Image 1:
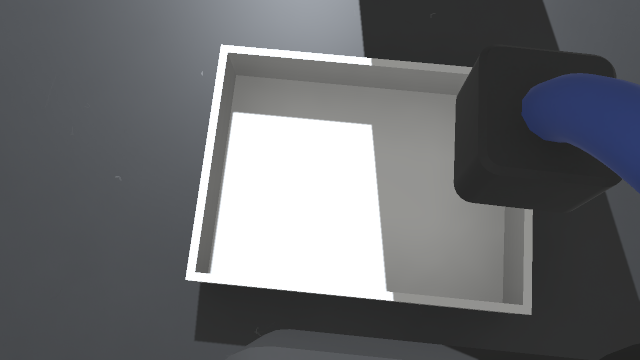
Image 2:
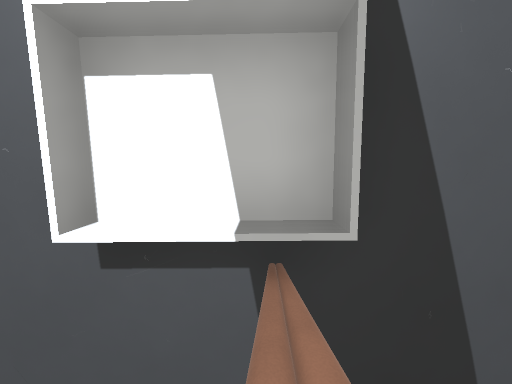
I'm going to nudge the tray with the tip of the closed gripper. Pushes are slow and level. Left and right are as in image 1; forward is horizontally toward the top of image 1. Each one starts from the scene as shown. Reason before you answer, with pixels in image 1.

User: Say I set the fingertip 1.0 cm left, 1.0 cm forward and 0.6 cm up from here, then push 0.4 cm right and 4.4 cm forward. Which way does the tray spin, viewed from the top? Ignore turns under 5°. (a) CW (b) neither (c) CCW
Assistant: Center of mass: [363, 181]
Path: [408, 344] to [414, 254]
Looking along the push, its line passes 2.8 cm right of the center of mass.
Pushing on the right turns it counterclockwise.
Answer: c

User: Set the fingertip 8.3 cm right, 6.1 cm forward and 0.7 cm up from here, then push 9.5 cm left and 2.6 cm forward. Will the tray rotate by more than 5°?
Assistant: Center of mass: [363, 181]
Path: [589, 240] to [401, 190]
The line of the push goes through the center of mass.
That leaves almost no lever to turn it.
Answer: No.

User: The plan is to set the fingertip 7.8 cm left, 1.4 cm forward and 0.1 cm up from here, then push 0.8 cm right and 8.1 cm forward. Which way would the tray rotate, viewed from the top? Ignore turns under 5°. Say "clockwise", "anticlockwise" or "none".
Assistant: Center of mass: [363, 181]
Path: [271, 335] to [289, 177]
Looking along the push, its line passes 4.0 cm left of the center of mass.
Pushing on the left turns it clockwise.
Answer: clockwise

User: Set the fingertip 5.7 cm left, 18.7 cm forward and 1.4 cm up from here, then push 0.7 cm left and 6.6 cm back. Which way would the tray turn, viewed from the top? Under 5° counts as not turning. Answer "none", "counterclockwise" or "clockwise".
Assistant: Center of mass: [363, 181]
Path: [314, 9] to [301, 124]
Looking along the push, its line passes 3.5 cm right of the center of mass.
Pushing on the right turns it counterclockwise.
Answer: counterclockwise

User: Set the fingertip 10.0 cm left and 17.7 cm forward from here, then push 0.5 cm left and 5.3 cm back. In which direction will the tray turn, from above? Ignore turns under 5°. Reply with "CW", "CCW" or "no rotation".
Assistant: Center of mass: [363, 181]
Path: [238, 38] to [226, 126]
Looking along the push, its line passes 7.7 cm right of the center of mass.
Pushing on the right turns it counterclockwise.
Answer: CCW
